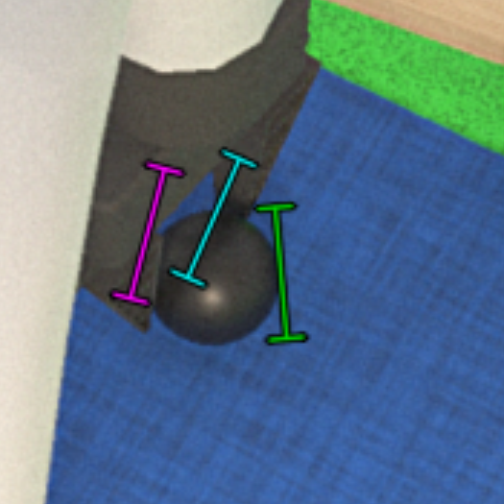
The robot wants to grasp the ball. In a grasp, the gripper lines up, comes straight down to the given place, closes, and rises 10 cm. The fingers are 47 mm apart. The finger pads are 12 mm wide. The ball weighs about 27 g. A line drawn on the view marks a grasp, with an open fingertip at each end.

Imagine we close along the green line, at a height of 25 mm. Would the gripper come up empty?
Yes
